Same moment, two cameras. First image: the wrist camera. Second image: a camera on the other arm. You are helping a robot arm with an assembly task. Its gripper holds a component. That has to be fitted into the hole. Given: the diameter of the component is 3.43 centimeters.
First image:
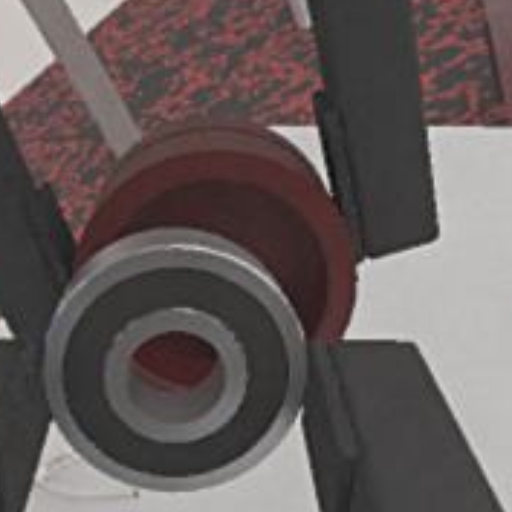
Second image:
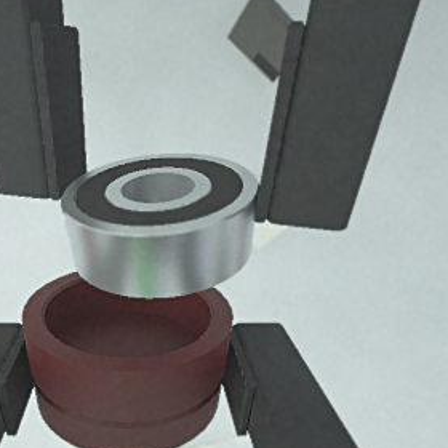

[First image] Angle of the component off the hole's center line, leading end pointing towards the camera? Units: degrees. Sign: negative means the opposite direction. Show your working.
If it were straight, the component would be seen about 29° from end-on
It's seen about 20° from end-on
Its rear end leans 29 - 20 = 9° towards the camera, so its leading end points away from the camera
So: -9
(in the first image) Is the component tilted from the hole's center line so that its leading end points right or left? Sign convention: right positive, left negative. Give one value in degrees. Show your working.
Leading end at (173, 350)
10 mm back along its center line: (175, 375)
If it were straight, that would be at (171, 386)
The difference has a component of 4.4 px right
At about 7.69 px/mm, that's 4.4 / 7.69 = 0.6 mm
Its rear end leans asin(0.6 / 10) = 3° that way, so its leading end points left
So: -3
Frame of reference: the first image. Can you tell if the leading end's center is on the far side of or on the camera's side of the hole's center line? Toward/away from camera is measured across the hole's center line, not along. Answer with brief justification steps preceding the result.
The first image: leading end at (173, 350), hole at (214, 296)
The second image: leading end at (160, 245), hole at (128, 307)
Let g be the gap along the axis, d the offset away from the first image's camera, and s the offset to the right in the first image
s ≈ -5.9 mm
In the first image it looks 7.3 mm out along the axis: 0.41 g + 0.91 d + 0.06 s = 7.3
In the second image it looks 11.8 mm out along the axis: 0.87 g + 0.46 d + 0.16 s = 11.8
Solving: g = 13.4 mm, d = 2.4 mm
So: Far side
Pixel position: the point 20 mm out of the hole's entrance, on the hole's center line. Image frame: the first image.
(216, 358)
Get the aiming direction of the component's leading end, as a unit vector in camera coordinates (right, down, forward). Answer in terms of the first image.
[-0.04, -0.42, 0.91]
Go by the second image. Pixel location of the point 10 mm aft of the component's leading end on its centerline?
(157, 193)
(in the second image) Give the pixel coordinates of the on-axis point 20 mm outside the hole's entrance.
(127, 210)
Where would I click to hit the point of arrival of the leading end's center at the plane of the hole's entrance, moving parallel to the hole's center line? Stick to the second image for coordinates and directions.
(158, 306)
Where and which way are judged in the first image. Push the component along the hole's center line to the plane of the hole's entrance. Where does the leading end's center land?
(175, 309)
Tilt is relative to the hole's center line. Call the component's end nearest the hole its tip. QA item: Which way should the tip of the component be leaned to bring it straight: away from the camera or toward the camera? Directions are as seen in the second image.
The tip should be leaned 8° toward the camera.
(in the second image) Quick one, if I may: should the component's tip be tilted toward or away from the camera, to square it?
Toward
